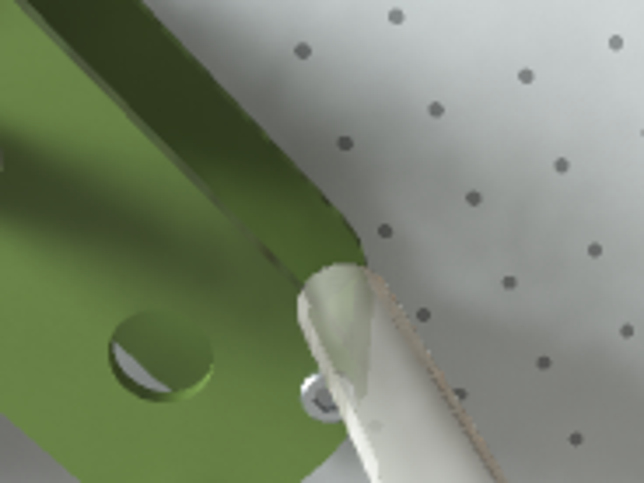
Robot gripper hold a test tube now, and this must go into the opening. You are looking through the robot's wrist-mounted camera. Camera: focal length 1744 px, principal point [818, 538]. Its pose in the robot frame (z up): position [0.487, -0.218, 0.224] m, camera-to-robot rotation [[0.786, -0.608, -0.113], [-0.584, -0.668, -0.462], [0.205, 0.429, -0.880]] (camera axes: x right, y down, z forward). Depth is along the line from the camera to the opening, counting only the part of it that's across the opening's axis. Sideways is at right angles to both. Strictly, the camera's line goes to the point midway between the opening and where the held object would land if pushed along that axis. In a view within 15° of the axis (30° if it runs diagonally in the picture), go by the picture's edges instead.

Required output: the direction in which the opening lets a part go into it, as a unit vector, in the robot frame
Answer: [0.00, 0.00, -1.00]
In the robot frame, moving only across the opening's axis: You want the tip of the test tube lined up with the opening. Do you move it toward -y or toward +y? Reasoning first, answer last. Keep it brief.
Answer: Move to the right ≈ -16.2 mm, along [0.55, -0.84, 0.00]
Move away from the viewer ≈ 11.9 mm, along [-0.84, -0.55, 0.00]
y: -16.2 × -0.84 + 11.9 × -0.55 = 7.1 mm
Answer: +y
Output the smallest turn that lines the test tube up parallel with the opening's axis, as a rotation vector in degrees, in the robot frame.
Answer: [-8, -8, 0]
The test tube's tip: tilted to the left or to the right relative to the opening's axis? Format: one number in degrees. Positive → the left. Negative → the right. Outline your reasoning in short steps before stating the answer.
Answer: Tip at [344, 306]
30 mm back along its center line: [403, 415]
If it were straight, that would be at [332, 413]
The difference has a component of 69.2 px to the right
At about 11.73 px/mm, that's 69.2 / 11.73 = 5.9 mm
Its rear end leans asin(5.9 / 30) = 11° that way, so its tip points to the left
Answer: 11
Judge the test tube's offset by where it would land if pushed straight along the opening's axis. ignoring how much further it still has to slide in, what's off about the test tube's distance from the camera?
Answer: it's too close
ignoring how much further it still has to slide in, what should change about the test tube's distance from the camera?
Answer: make it farther
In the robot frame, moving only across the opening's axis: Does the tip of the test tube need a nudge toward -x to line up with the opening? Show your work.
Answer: Move to the right ≈ -16.2 mm, along [0.55, -0.84, 0.00]
Move away from the viewer ≈ 11.9 mm, along [-0.84, -0.55, 0.00]
x: -16.2 × 0.55 + 11.9 × -0.84 = -18.9 mm
Answer: yes
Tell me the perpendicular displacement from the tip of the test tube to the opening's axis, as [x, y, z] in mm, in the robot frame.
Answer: [-18.8, 7.1, 0.0]
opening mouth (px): [161, 356]
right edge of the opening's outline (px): [212, 369]
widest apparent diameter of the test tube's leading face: 87 px
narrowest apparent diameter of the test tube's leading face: 81 px
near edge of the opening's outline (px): [171, 311]
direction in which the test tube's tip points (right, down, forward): [-0.39, -0.43, 0.81]
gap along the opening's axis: 4.2 mm
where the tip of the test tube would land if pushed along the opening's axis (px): [345, 293]
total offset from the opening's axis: 20.1 mm
